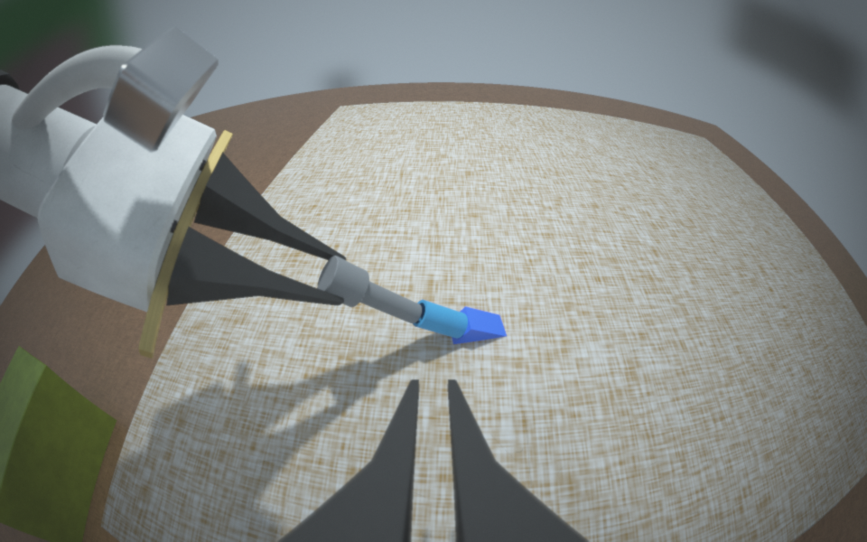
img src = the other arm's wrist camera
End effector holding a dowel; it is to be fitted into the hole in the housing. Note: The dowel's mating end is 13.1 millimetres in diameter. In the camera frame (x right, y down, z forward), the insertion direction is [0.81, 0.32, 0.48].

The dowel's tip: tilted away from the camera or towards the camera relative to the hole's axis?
away
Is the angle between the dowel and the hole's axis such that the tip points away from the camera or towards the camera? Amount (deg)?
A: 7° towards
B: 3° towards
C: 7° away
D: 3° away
C
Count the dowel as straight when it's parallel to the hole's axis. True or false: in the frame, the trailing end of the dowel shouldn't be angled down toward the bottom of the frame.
False
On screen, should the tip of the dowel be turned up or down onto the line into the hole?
up
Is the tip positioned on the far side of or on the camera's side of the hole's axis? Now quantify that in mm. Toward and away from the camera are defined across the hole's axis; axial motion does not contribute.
far side, 1.9 mm
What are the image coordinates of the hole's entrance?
(419, 313)
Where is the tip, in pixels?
(415, 314)
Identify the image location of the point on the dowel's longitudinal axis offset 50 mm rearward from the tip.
(346, 283)
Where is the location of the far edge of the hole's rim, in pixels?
(414, 311)
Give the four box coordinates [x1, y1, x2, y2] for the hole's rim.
[413, 302, 425, 323]
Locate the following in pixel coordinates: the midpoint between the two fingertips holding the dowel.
(343, 281)
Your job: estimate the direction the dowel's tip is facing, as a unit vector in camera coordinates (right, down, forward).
[0.72, 0.39, 0.57]
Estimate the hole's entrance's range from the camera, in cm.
20.4 cm
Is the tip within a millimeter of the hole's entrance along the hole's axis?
yes
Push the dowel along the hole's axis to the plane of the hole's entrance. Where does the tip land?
(417, 314)
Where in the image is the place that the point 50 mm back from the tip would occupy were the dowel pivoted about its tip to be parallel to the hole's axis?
(340, 289)
